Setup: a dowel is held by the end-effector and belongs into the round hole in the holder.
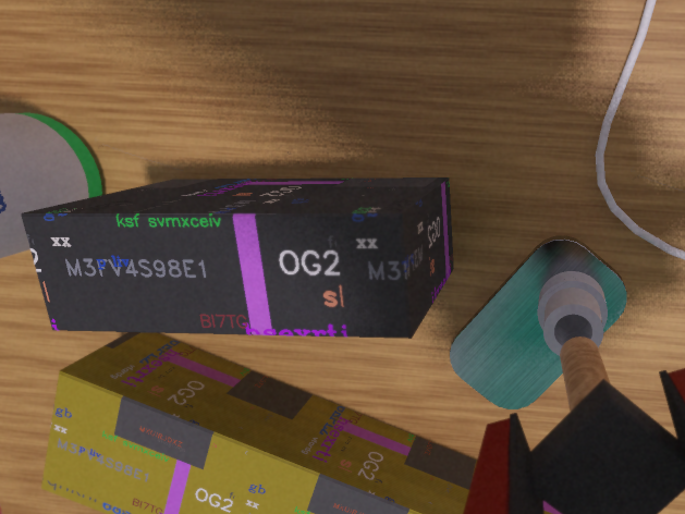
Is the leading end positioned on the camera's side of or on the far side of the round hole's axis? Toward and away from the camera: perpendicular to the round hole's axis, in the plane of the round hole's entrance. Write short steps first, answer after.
Leading end at (579, 354), round hole at (573, 332)
Gap along the axis ≈ 8.3 mm
Pushed straight in, it lands at (578, 339)
Its miss has a component of 7.7 px away from the camera
Scale that way ≈ 3.54 px/mm
Offset = 7.7 / 3.54 = 2.2 mm
=> Far side
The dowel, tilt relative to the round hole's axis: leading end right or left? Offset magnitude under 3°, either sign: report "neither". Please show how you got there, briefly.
Leading end at (579, 354)
30 mm back along its center line: (598, 427)
If it were straight, that would be at (584, 430)
The difference has a component of 14.0 px right
At about 5.32 px/mm, that's 14.0 / 5.32 = 2.6 mm
Its rear end leans asin(2.6 / 30) = 5° that way, so its leading end points left
=> Left
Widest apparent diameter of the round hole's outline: 38 px
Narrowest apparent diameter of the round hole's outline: 35 px
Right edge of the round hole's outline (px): (592, 331)
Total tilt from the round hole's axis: 5°
